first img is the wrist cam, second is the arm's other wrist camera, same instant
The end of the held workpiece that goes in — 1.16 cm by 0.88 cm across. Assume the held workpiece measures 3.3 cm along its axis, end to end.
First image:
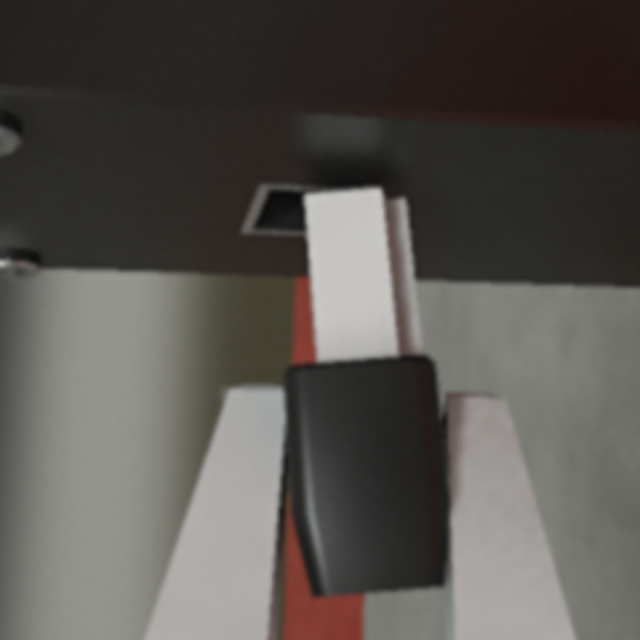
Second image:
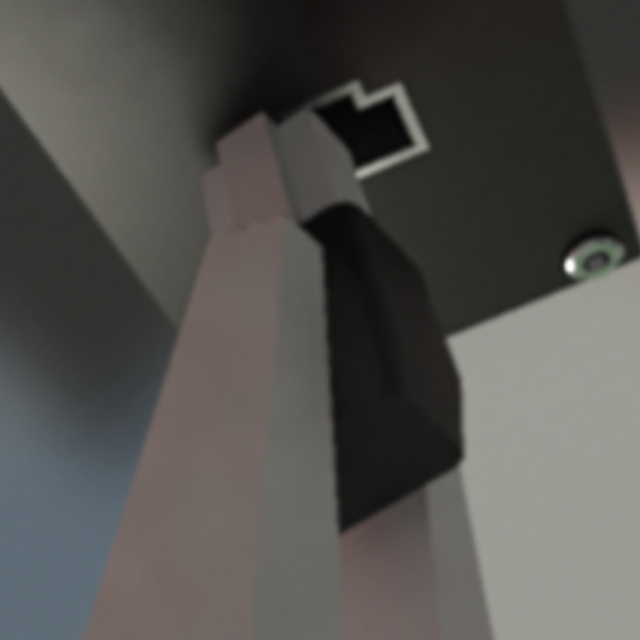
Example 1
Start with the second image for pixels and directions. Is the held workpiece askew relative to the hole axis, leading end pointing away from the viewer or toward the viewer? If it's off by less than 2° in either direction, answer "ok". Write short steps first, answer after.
Leading end at [274, 162]
30 mm back along its center line: [348, 438]
If it were straight, that would be at [356, 452]
The difference has a component of 14.5 px toward the viewer
At about 8.17 px/mm, that's 14.5 / 8.17 = 1.8 mm
Its back end leans asin(1.8 / 30) = 3° that way, so its leading end points away from the viewer
Answer: away
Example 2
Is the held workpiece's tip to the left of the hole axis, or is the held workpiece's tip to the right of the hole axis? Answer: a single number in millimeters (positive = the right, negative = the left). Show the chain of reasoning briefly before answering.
Leading end at [274, 162], hole at [343, 146]
Gap along the axis ≈ 1.7 mm
Pushed straight in, it lands at [270, 149]
Its miss has a component of 70.1 px to the left
Scale that way ≈ 11.05 px/mm
Offset = 70.1 / 11.05 = 6.3 mm
Answer: -6.3
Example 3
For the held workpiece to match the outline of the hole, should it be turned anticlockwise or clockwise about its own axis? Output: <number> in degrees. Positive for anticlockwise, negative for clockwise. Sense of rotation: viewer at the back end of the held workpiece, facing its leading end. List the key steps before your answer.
Across its leading end, its midline runs from [221, 196] to [327, 127]
Matched to the hole, that would run from [214, 187] to [334, 136]
So it's rolled about 12° anticlockwise
Answer: -12
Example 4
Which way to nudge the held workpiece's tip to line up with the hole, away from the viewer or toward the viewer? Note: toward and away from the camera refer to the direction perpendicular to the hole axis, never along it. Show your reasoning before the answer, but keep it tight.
The second image: leading end at [274, 162], hole at [343, 146]
The first image: leading end at [343, 210], hole at [297, 211]
Let g be the gap along the axis, d the offset away from the second image's camera, and s the offset to the right in the second image
s ≈ -6.3 mm
In the second image it looks -0.7 mm out along the axis: 0.71 g + 0.71 d + 0.03 s = -0.7
In the first image it looks -0.1 mm out along the axis: 0.95 g - 0.1 d + 0.31 s = -0.1
Solving: g = 1.7 mm, d = -2.4 mm
Answer: away
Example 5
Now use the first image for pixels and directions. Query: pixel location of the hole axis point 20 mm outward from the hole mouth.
[299, 423]
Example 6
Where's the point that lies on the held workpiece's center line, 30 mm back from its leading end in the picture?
[374, 557]
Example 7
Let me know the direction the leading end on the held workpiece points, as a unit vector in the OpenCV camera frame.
[-0.08, -0.93, 0.35]
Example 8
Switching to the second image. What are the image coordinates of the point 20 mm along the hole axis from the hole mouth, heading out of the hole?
[402, 316]
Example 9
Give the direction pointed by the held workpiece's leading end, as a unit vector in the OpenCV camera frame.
[-0.18, -0.55, 0.82]
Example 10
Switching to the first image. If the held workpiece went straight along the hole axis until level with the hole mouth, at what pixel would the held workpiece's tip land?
[343, 192]
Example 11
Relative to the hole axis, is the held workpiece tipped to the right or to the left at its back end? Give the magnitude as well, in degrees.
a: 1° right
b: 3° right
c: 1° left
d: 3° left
b
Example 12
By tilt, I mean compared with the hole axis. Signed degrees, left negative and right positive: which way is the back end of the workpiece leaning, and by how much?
+3°
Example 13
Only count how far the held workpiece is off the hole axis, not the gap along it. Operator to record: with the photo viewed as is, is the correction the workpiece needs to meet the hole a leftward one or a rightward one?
Leftward
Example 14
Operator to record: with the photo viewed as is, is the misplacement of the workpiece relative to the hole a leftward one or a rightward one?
Rightward
